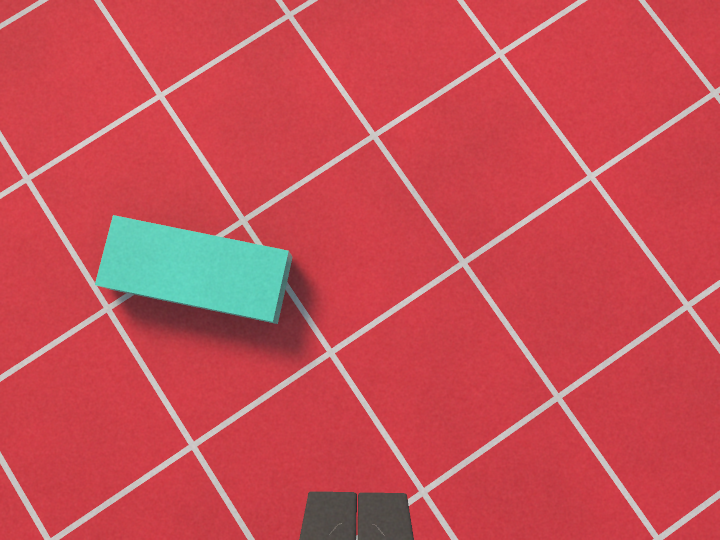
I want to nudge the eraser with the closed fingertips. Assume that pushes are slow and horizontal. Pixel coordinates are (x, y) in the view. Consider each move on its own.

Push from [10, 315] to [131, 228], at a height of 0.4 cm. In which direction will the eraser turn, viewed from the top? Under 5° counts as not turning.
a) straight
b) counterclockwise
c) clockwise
c

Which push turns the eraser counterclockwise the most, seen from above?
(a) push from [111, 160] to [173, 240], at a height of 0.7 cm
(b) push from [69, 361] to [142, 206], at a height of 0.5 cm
(a)

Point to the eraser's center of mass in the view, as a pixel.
[196, 270]
